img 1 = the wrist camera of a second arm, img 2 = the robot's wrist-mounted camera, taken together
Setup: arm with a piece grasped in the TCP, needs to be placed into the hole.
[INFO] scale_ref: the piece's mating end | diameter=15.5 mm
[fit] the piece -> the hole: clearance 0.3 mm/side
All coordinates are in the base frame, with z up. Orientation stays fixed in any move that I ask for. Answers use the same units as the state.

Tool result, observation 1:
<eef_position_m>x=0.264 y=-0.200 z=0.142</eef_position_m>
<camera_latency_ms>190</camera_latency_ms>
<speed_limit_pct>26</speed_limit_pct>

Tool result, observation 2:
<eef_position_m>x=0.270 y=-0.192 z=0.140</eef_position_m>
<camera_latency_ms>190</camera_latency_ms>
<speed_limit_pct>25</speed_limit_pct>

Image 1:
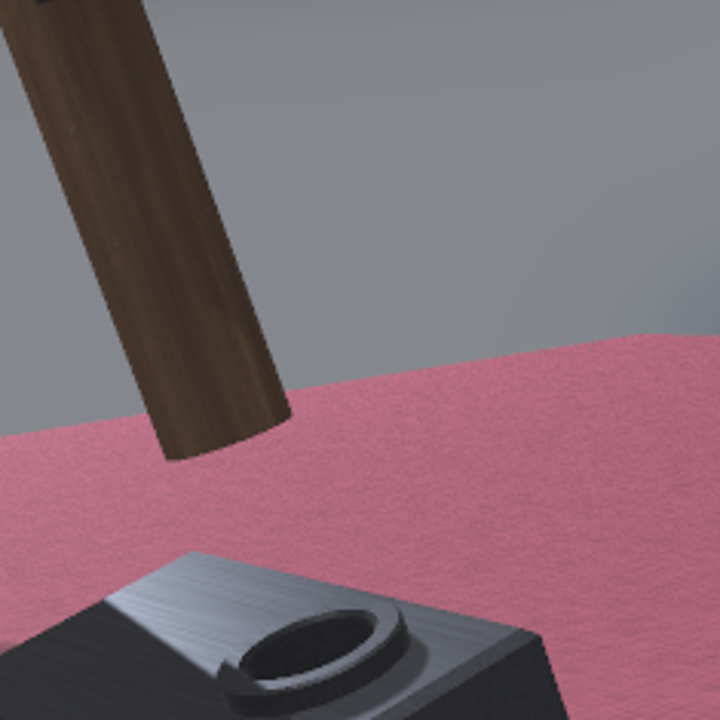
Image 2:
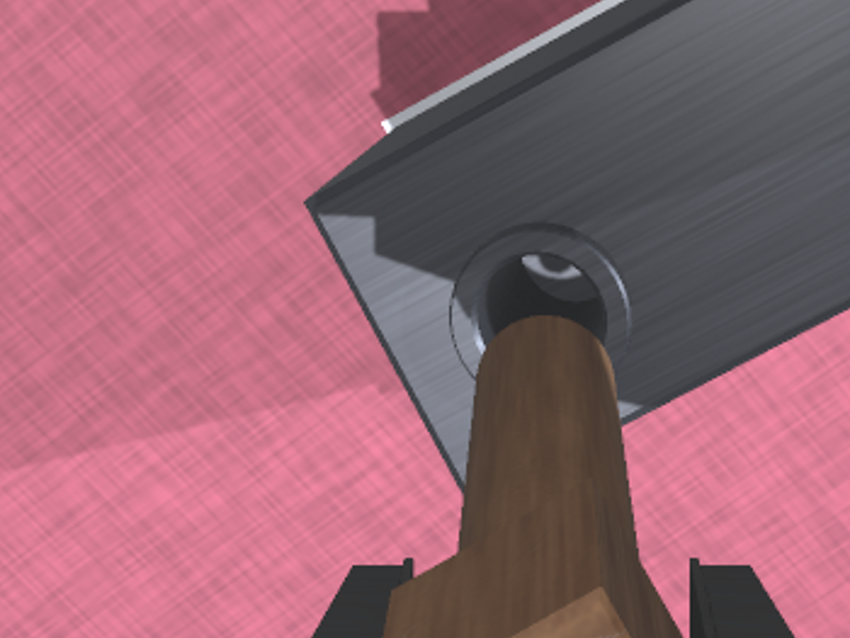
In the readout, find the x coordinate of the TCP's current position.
0.270 m
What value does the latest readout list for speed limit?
25%
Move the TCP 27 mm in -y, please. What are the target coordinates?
x=0.270 y=-0.219 z=0.140
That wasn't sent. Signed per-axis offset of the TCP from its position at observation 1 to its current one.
x=0.006 y=0.008 z=-0.002
